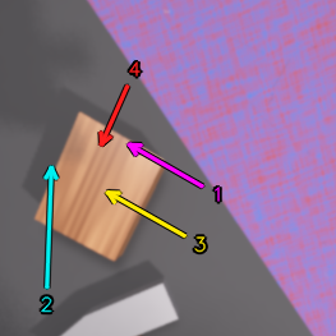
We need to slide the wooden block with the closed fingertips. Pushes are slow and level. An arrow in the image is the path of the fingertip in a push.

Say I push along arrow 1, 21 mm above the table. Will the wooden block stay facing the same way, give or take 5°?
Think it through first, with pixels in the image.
The push goes from (202, 186) to (129, 144).
In the image, it goes mostly left.
The center of mass is at (103, 190).
The push's line passes above the center of mass.
Pushing left, above the center of mass, turns it counterclockwise.
Answer: No
